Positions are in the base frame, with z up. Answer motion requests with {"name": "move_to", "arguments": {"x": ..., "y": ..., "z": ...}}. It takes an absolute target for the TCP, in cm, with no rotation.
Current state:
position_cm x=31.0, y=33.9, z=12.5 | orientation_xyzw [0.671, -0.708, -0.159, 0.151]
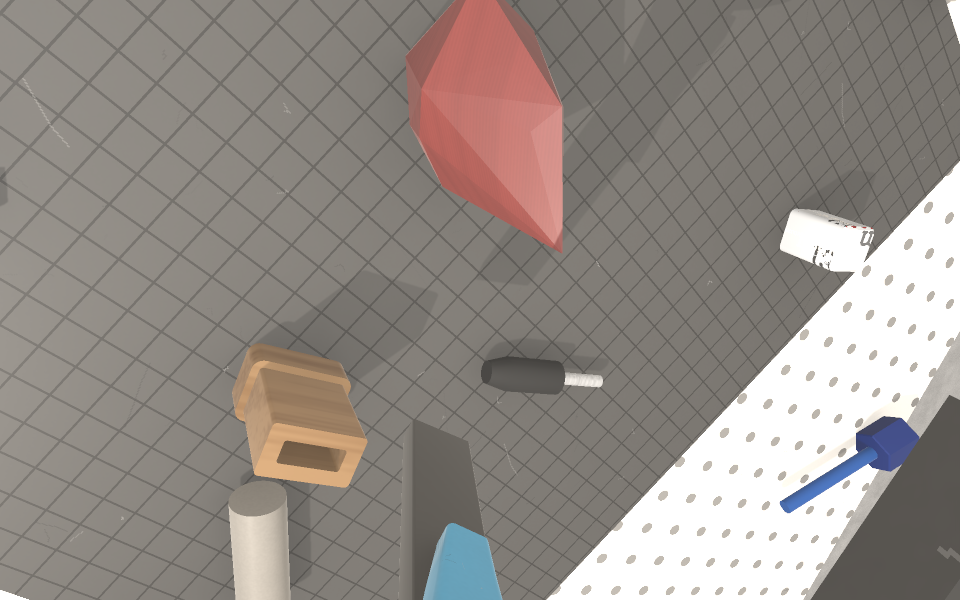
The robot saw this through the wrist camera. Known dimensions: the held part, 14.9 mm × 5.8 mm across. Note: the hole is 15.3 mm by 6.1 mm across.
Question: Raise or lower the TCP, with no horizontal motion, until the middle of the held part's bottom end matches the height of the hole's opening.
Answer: {"name": "move_to", "arguments": {"x": 31.0, "y": 33.9, "z": 11.9}}

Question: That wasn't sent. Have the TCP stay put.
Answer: {"name": "move_to", "arguments": {"x": 31.0, "y": 33.9, "z": 12.5}}
